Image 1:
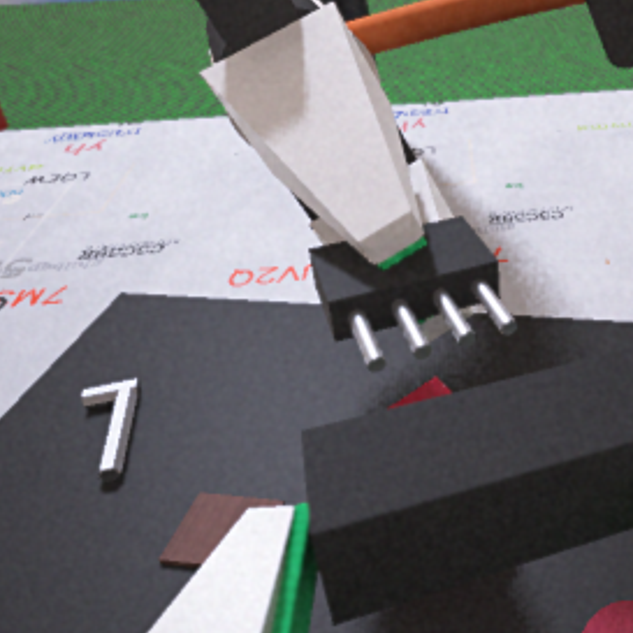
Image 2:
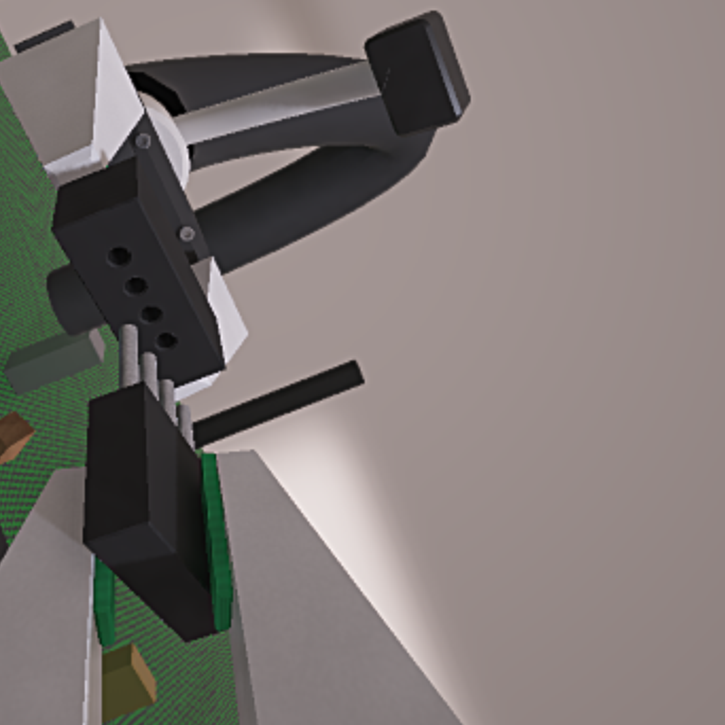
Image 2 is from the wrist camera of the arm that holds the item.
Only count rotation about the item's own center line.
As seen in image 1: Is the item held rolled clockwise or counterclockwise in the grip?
clockwise
